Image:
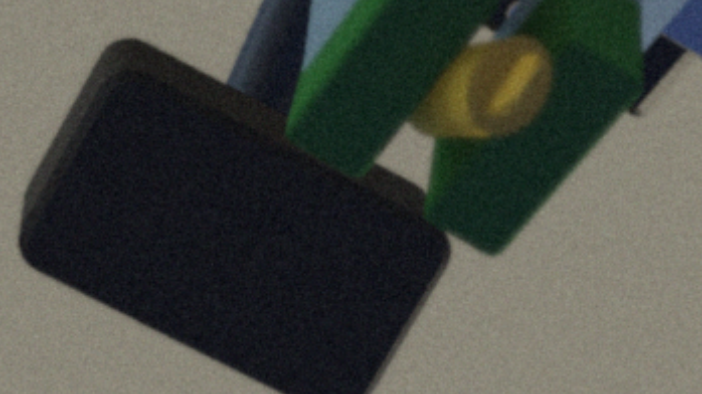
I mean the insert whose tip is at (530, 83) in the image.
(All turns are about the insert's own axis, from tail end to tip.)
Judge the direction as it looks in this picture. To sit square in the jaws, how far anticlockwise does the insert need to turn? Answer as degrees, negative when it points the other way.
5

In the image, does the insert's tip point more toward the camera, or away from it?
Toward

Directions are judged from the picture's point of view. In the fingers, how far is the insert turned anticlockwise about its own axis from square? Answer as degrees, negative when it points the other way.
-5

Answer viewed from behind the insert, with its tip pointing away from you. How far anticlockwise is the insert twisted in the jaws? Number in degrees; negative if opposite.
5
